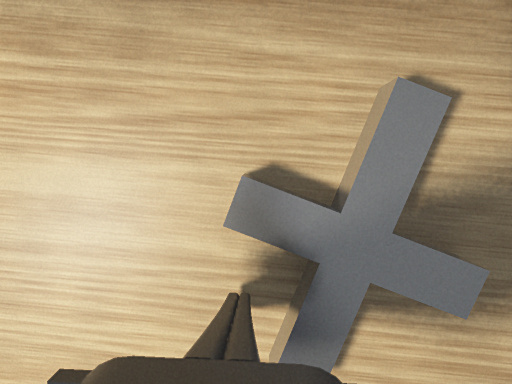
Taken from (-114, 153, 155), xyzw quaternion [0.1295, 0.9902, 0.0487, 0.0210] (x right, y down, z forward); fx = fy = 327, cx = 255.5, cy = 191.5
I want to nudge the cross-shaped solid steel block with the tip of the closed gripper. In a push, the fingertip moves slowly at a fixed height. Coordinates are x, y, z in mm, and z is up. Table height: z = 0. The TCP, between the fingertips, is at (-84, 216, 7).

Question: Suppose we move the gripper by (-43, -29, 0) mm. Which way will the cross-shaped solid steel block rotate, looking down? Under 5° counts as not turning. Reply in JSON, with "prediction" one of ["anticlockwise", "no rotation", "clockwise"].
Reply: {"prediction": "clockwise"}
